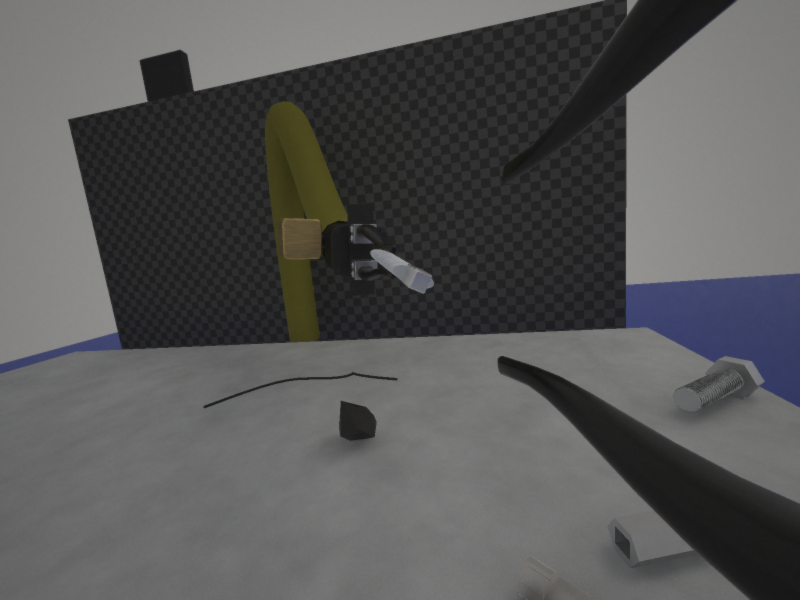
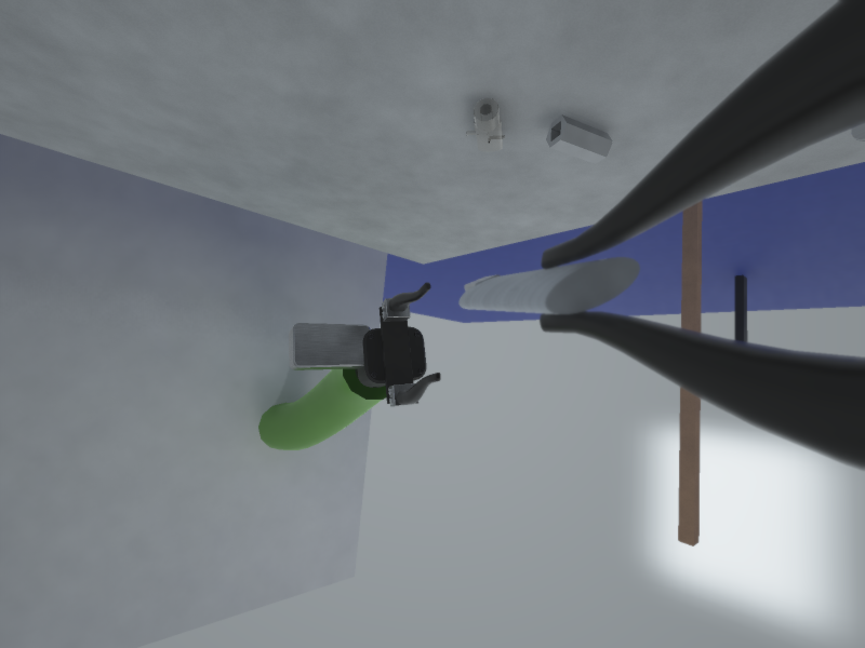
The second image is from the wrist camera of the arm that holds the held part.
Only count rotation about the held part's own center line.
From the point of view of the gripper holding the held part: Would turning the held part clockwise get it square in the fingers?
Yes
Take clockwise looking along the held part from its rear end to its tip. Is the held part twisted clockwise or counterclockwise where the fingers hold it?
Counterclockwise
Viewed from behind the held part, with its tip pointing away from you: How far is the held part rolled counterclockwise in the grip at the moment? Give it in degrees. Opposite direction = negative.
+23.9
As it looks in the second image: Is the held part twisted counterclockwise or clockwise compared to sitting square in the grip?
Counterclockwise
